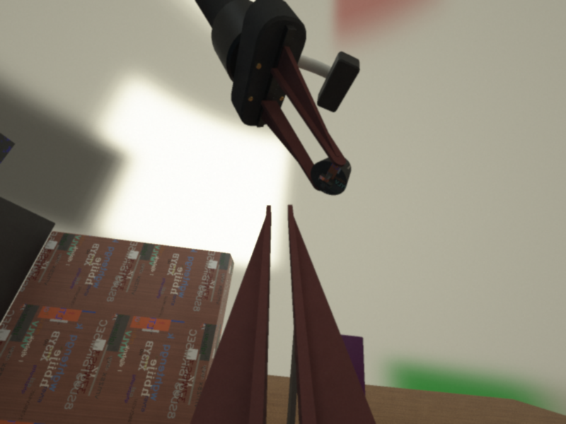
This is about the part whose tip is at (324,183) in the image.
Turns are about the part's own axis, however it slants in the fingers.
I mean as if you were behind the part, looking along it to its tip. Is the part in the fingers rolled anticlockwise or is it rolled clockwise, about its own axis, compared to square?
Clockwise
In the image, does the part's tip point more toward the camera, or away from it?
Toward
